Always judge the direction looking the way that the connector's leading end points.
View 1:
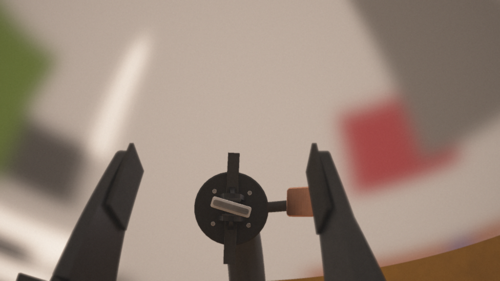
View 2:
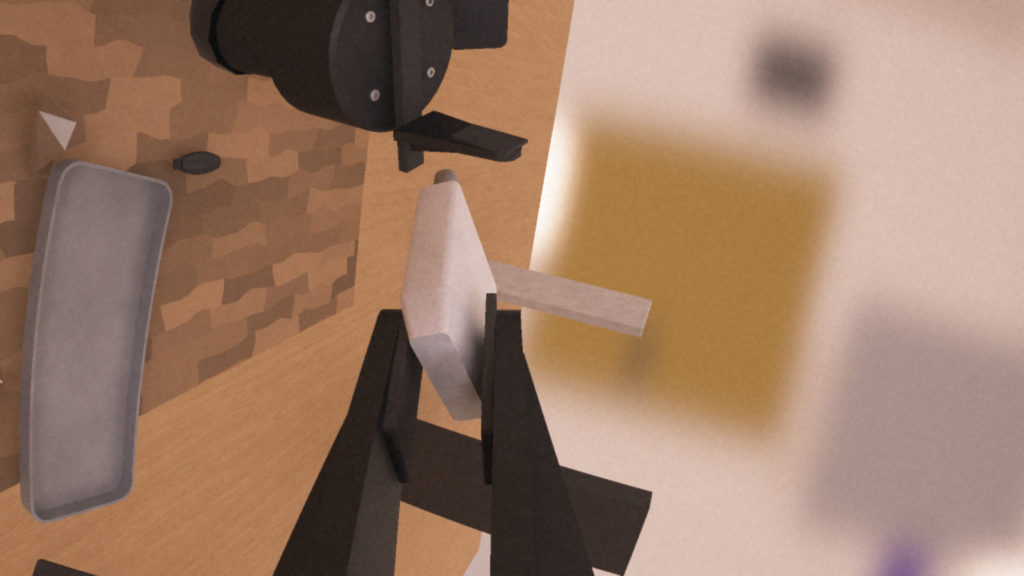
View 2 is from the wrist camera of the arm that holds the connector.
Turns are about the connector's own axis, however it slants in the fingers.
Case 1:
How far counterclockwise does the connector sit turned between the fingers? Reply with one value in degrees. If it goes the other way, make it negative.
+14
